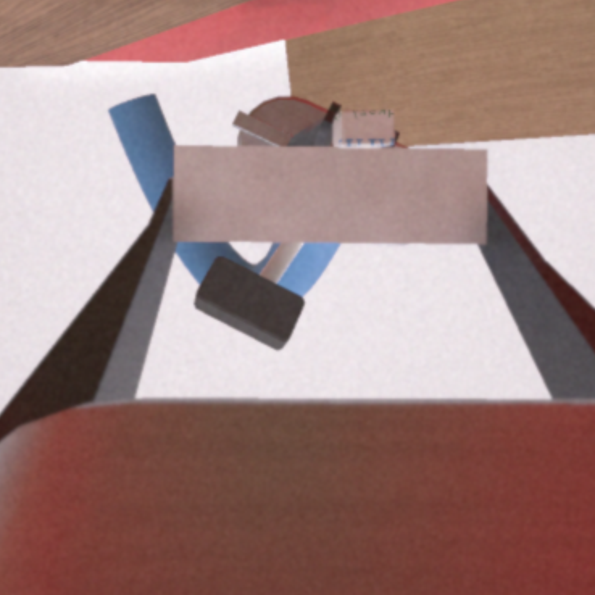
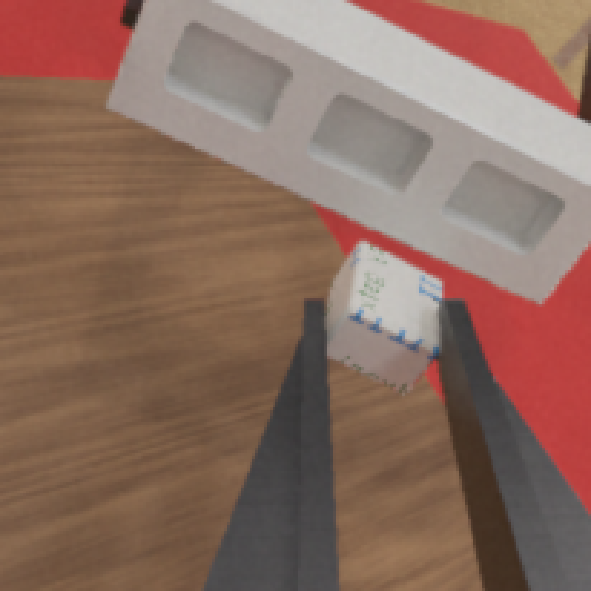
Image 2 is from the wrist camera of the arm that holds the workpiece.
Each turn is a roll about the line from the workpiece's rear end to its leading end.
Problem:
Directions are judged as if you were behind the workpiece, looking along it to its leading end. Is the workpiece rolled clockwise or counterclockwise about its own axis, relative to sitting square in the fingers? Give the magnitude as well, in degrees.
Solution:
Clockwise, 27.2 degrees
